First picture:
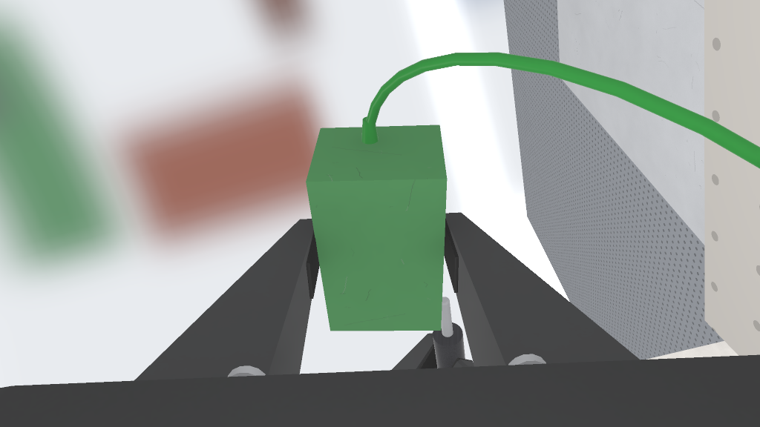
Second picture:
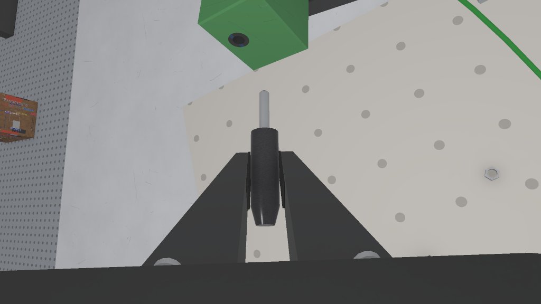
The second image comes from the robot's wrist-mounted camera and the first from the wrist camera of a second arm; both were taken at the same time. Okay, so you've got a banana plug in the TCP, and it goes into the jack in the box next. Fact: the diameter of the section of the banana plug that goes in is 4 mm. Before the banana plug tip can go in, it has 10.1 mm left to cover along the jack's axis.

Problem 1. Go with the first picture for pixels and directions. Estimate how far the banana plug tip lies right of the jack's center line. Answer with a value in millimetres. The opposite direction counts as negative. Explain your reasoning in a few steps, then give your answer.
Tip at [443, 299], jack at [379, 285]
Gap along the axis ≈ 10.1 mm
Pushed straight in, it lands at [444, 278]
Its miss has a component of 64.8 px right
Scale that way ≈ 3.05 px/mm
Offset = 64.8 / 3.05 = 21.2 mm
Answer: 21.2
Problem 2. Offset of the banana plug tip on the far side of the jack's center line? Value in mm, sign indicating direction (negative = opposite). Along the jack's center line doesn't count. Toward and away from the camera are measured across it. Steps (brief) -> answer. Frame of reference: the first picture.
The first picture: tip at [443, 299], jack at [379, 285]
The second picture: tip at [264, 91], jack at [238, 40]
Let g be the gap along the axis, d the offset away from the first picture's camera, and s the offset to the right in the first picture
s ≈ 21.2 mm
In the first picture it looks 6.2 mm out along the axis: 0.7 g - 0.71 d + 0.06 s = 6.2
In the second picture it looks 18.9 mm out along the axis: 0.77 g + 0.45 d + 0.46 s = 18.9
Solving: g = 10.1 mm, d = 3.0 mm
Answer: 3.0
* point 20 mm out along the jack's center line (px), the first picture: [382, 326]
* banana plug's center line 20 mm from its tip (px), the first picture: [448, 337]
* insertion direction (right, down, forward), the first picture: [-0.05, -0.80, -0.60]
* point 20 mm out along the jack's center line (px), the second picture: [233, 85]
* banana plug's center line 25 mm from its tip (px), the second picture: [264, 149]
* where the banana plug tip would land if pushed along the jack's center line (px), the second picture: [265, 71]
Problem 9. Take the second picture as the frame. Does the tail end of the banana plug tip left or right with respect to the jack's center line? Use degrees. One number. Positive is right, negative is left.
4
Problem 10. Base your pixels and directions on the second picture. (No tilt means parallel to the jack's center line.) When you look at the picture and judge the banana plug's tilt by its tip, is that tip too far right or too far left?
The tip is too far left.
